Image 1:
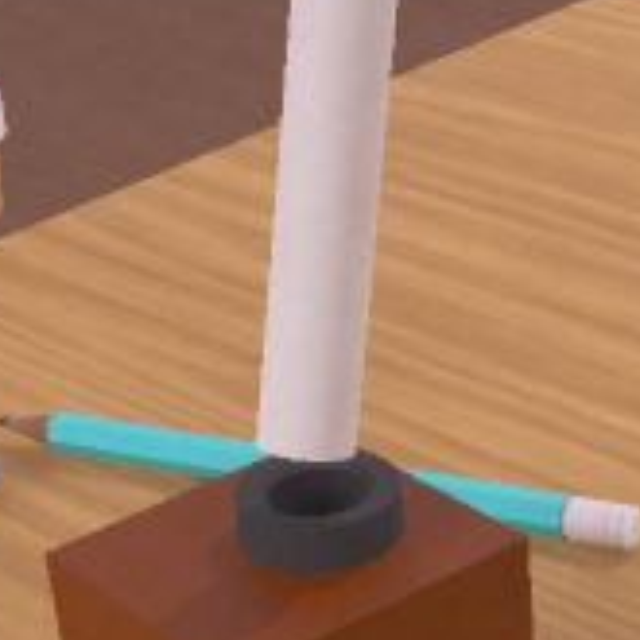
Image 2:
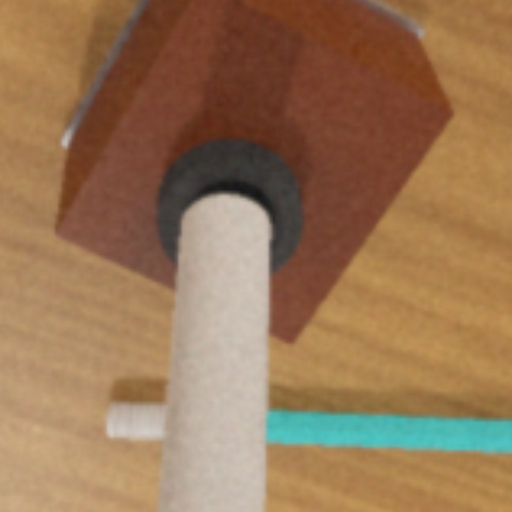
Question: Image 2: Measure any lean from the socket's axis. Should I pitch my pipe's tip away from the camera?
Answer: Yes.
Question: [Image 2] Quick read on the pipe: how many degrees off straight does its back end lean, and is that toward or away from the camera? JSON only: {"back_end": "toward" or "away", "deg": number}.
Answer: {"back_end": "away", "deg": 16}
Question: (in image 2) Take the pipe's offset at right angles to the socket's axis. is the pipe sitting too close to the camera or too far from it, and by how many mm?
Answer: too close to the camera, 4.1 mm
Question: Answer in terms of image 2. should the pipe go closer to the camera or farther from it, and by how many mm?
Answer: farther from the camera, 4.1 mm
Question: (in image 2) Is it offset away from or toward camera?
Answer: Toward
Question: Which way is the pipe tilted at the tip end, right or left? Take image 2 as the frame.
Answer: Right
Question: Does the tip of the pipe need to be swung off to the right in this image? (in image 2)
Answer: No.
